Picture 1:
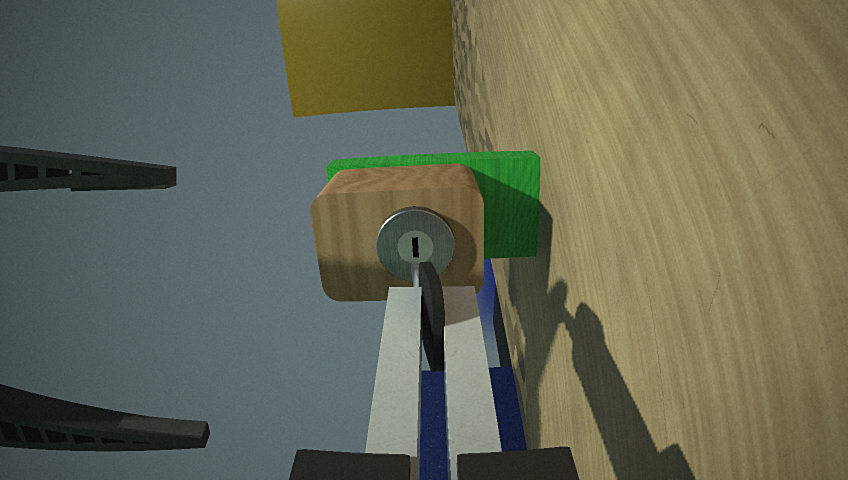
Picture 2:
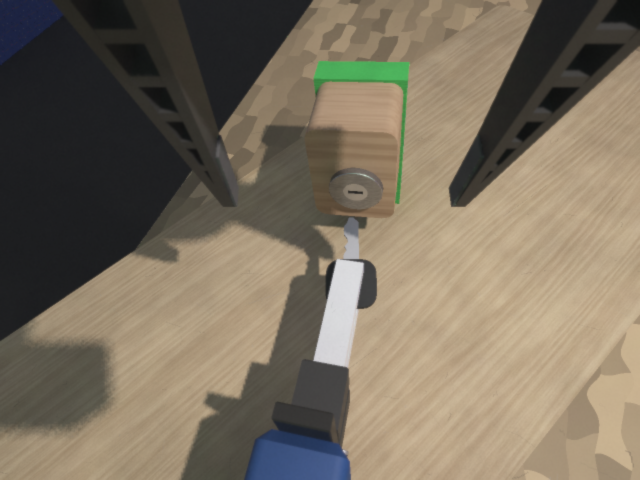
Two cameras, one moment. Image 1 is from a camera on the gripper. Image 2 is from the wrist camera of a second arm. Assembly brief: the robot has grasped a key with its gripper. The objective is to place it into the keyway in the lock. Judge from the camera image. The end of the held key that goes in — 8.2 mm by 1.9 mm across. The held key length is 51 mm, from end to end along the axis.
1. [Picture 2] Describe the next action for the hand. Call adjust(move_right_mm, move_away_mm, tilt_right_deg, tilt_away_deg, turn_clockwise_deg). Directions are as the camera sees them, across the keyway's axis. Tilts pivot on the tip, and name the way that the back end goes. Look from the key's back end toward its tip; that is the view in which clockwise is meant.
adjust(-0.2, 0.0, -9, -8, -2)
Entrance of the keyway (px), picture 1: (415, 247)
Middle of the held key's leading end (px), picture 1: (413, 269)
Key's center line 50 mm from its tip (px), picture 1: (438, 336)
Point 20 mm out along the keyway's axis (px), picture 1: (413, 270)
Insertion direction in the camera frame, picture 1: [0.00, -0.39, 0.92]
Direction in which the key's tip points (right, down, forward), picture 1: [-0.15, -0.25, 0.96]
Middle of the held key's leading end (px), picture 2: (351, 218)
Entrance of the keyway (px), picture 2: (355, 192)
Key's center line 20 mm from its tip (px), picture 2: (351, 251)
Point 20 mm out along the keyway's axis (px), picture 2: (350, 219)
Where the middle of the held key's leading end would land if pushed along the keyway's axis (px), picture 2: (355, 192)
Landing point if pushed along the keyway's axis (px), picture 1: (415, 247)

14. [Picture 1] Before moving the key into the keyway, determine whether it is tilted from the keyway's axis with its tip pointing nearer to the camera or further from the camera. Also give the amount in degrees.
Further, 9°
